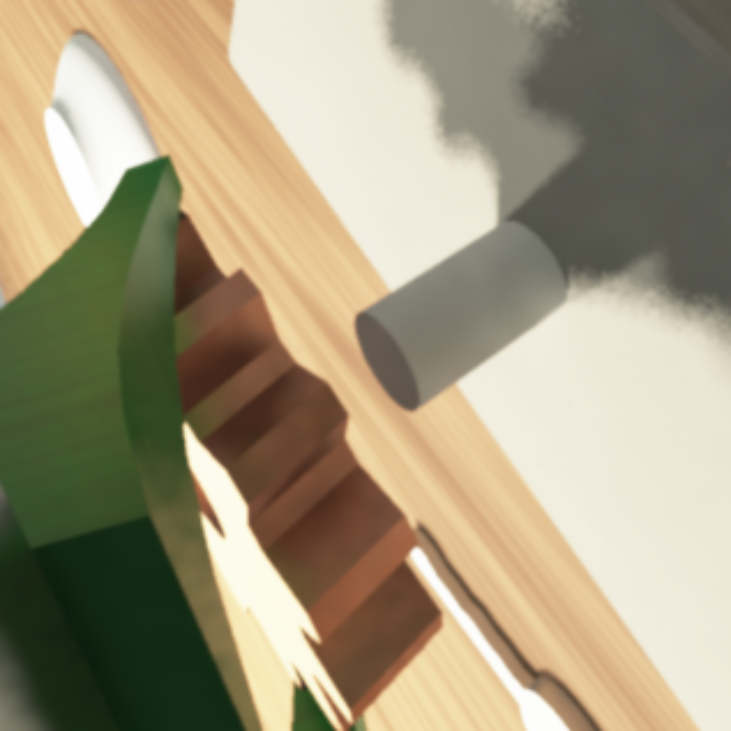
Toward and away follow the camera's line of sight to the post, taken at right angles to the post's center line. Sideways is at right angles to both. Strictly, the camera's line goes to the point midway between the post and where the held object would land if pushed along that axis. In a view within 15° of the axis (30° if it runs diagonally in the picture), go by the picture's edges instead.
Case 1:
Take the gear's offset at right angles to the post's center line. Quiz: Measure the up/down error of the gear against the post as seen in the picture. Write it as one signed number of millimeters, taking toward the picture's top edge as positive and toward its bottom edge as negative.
+2.6 mm

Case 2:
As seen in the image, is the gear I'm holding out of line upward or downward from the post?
upward

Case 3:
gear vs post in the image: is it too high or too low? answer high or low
high

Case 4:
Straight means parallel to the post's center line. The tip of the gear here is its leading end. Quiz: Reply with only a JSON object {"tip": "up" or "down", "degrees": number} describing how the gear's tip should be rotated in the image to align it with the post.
{"tip": "down", "degrees": 6}

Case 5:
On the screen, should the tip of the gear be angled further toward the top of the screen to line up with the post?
No

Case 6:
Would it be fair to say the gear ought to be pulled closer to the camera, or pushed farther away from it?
pulled

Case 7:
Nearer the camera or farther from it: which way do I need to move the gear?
Nearer the camera.
